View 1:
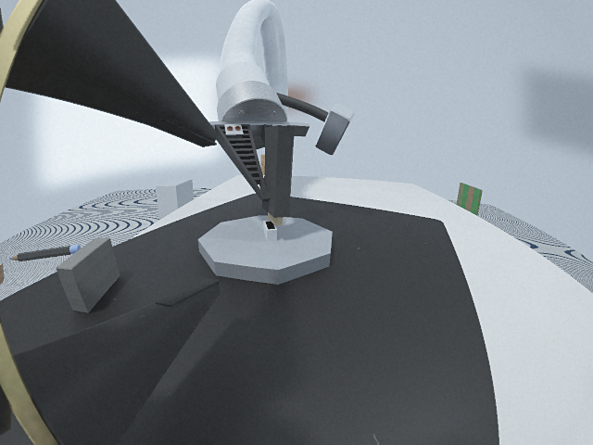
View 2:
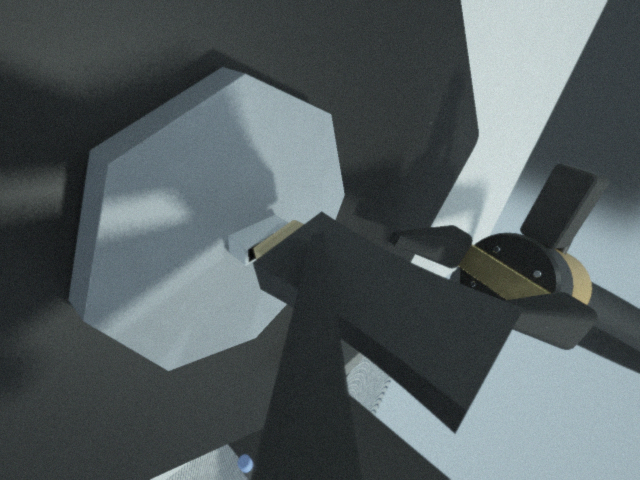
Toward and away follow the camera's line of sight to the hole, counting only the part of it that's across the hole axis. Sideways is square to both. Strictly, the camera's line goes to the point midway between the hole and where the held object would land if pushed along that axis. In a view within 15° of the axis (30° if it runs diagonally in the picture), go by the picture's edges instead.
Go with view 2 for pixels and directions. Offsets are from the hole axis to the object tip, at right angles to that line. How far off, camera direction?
3.0 mm too close to the camera.
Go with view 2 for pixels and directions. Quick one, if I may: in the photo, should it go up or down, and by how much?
Down, 2.9 mm
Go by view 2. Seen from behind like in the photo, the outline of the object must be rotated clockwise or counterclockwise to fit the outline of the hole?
clockwise
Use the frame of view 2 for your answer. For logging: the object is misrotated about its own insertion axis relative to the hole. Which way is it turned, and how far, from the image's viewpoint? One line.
counterclockwise 11 degrees
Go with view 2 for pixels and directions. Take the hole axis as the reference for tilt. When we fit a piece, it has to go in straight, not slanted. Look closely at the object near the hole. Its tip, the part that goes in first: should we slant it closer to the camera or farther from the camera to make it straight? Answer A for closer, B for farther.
A
